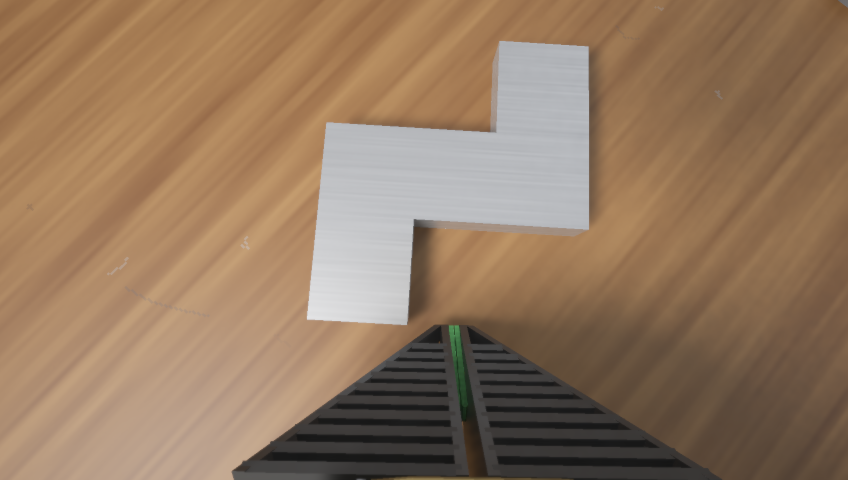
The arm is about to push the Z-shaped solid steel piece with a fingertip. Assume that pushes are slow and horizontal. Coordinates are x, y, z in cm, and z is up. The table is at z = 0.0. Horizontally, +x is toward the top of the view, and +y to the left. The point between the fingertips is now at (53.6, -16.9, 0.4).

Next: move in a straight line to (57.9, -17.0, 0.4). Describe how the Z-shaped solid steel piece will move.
It slides along with almost no turn.
